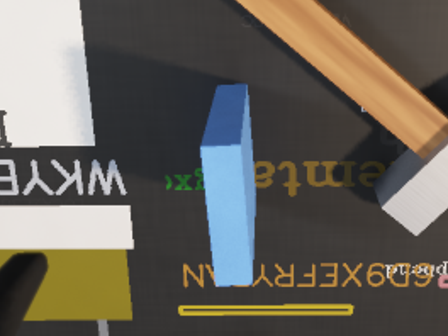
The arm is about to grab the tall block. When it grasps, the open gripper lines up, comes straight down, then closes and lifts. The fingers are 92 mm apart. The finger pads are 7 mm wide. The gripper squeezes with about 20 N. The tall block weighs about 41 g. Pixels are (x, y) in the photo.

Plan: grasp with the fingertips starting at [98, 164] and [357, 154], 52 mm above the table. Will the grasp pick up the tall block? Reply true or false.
true
